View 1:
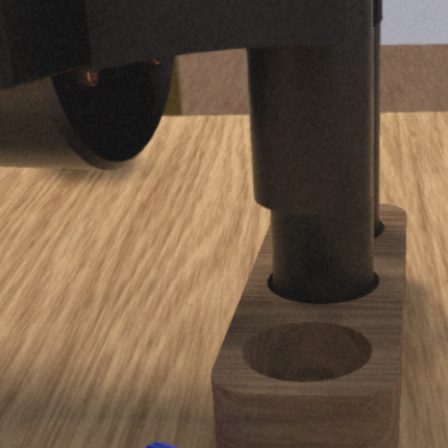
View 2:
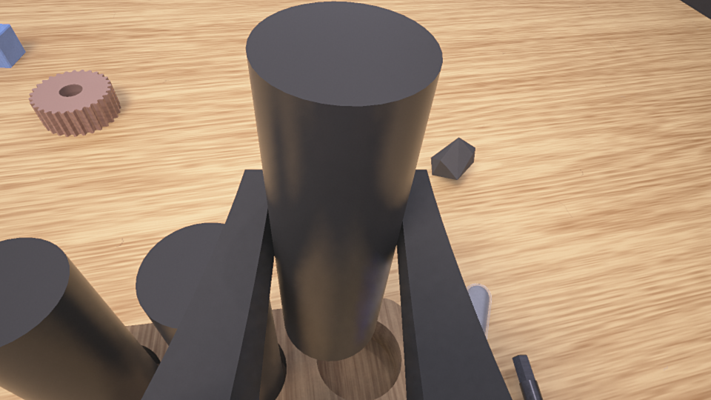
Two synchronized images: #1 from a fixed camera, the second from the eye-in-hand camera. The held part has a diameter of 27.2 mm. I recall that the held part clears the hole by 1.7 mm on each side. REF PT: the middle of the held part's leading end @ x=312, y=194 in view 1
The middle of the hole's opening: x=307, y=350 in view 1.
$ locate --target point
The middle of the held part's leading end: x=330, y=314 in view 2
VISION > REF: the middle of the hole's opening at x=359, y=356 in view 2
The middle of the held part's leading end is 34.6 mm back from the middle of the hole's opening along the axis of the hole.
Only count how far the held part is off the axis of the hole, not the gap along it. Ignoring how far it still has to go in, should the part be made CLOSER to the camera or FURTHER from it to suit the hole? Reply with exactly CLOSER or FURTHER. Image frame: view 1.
CLOSER

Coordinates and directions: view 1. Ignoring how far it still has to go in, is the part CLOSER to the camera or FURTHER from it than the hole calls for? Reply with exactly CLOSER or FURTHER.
FURTHER

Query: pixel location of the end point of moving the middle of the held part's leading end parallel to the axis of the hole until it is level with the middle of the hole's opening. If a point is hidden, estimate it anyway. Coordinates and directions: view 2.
x=328, y=357

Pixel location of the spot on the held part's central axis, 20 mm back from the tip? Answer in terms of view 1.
x=310, y=108

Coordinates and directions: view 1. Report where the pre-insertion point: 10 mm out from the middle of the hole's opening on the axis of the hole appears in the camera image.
x=306, y=311

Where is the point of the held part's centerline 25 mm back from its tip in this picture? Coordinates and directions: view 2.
x=333, y=269

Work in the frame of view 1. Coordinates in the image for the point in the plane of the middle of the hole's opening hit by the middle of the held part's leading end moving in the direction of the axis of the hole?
x=316, y=329
